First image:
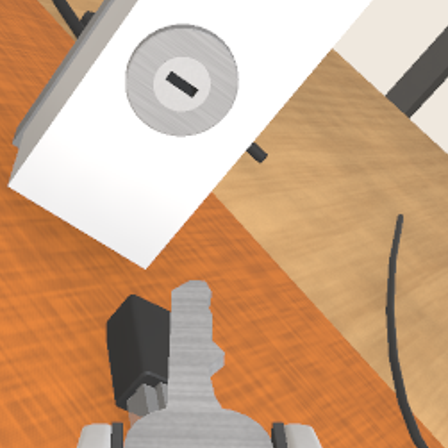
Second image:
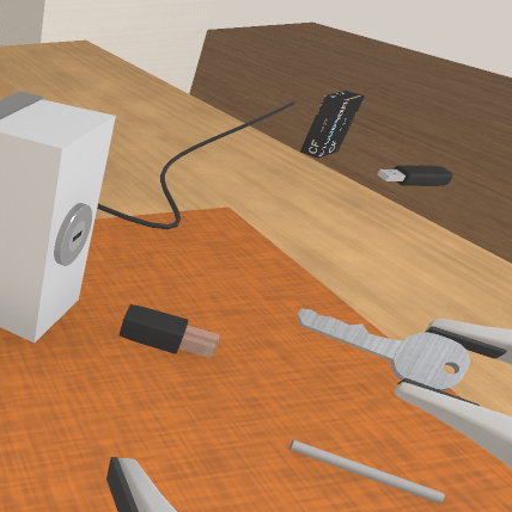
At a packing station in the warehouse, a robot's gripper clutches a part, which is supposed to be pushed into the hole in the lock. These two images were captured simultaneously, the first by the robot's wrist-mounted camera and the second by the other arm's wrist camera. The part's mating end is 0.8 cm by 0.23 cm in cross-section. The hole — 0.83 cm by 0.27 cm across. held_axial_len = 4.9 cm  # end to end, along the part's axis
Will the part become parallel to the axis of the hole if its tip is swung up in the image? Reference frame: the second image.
No
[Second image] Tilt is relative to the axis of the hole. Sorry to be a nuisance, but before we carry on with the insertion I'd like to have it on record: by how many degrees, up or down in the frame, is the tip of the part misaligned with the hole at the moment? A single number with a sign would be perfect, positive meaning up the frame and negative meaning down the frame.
+2°
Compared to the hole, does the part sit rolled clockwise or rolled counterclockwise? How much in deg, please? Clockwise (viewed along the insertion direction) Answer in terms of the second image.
36 degrees counterclockwise
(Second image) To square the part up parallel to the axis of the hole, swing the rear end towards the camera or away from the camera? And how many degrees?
1 degree away
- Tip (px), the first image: (197, 286)
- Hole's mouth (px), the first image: (181, 84)
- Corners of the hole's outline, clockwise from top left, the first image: (171, 70), (198, 89), (192, 98), (164, 79)
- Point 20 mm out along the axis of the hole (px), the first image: (184, 116)
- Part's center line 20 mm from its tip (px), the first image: (197, 364)
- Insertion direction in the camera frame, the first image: [0.01, -0.52, 0.85]
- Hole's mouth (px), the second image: (77, 236)
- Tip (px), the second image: (298, 312)
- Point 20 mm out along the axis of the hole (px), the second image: (119, 250)
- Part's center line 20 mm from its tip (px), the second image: (360, 335)
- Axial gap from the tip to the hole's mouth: 89.9 mm
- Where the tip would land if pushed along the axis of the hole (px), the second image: (77, 236)
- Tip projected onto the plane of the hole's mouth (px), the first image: (182, 84)
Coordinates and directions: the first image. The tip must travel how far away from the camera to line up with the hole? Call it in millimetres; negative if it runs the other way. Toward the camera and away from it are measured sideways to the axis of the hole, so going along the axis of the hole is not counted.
0.1
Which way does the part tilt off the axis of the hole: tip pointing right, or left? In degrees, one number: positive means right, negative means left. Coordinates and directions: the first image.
2
